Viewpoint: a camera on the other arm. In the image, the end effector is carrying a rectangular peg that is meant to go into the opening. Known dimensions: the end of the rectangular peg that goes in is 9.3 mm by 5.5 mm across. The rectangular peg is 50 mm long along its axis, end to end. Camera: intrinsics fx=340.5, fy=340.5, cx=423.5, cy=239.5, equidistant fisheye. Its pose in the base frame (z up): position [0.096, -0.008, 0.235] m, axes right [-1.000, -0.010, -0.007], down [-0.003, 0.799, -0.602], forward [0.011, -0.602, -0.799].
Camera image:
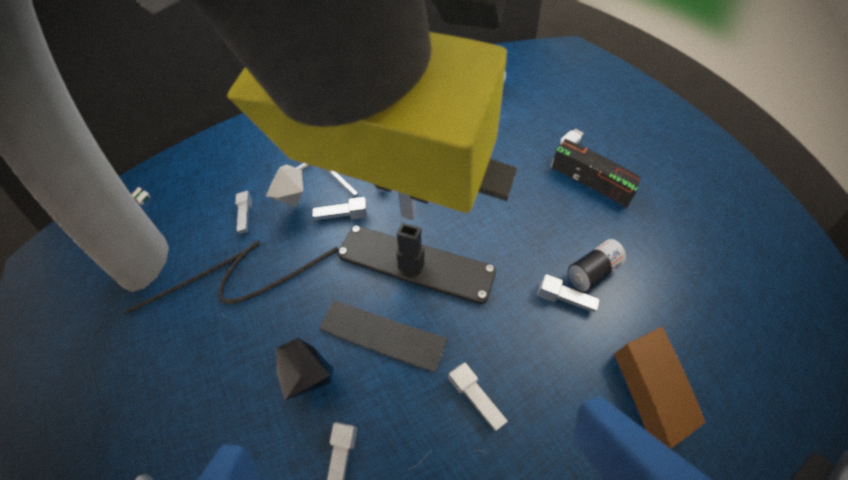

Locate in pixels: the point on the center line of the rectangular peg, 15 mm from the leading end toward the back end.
(407, 203)
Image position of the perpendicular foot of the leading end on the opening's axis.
(408, 223)
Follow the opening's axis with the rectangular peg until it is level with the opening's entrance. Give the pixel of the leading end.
(409, 223)
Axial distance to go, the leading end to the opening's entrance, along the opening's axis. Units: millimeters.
8 mm
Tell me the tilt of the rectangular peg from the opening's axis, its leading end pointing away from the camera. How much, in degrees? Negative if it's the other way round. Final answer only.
8
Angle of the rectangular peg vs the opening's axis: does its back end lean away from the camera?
no
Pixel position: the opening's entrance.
(408, 230)
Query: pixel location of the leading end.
(408, 215)
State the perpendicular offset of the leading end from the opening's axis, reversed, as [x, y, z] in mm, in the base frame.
[0.1, 6.6, 0.0]
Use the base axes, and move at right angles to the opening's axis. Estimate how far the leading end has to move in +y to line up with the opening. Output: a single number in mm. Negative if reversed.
7
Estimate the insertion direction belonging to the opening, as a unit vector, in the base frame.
[0.00, 0.00, -1.00]
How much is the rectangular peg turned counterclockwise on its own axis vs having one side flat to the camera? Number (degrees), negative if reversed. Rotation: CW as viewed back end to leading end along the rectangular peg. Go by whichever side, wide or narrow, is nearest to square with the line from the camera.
-29
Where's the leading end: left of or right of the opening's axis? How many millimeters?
1 mm right
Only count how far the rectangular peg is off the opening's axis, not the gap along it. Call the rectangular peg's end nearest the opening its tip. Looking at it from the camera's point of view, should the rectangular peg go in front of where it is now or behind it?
front
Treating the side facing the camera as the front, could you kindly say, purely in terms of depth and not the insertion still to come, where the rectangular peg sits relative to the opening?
Behind it
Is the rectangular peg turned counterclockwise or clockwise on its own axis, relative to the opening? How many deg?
2 deg clockwise
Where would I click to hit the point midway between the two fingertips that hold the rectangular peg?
(405, 185)
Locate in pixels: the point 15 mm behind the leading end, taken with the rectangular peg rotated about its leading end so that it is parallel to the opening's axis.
(407, 200)
